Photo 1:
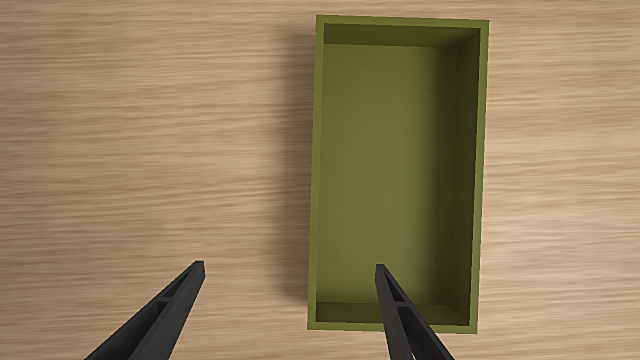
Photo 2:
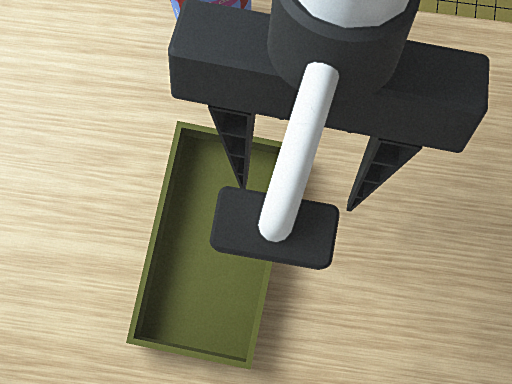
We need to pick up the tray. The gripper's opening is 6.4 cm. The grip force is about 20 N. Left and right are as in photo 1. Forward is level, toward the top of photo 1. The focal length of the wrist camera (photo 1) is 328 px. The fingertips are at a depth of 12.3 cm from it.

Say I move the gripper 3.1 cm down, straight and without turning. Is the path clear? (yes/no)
yes

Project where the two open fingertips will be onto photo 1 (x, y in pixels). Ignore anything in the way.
(227, 249) and (364, 252)
